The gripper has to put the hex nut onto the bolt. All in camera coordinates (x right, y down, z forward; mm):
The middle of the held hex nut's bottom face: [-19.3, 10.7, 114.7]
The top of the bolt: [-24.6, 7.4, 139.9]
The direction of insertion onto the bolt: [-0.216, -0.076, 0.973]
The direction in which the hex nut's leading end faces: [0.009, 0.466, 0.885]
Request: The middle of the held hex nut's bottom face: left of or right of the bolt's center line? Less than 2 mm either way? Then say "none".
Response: none

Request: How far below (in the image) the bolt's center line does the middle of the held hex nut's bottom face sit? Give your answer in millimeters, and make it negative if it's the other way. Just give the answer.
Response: 1.3

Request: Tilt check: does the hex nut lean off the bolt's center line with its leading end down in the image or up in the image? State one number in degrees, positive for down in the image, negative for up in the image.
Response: 32

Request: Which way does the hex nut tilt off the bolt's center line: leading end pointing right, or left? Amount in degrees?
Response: 11° right
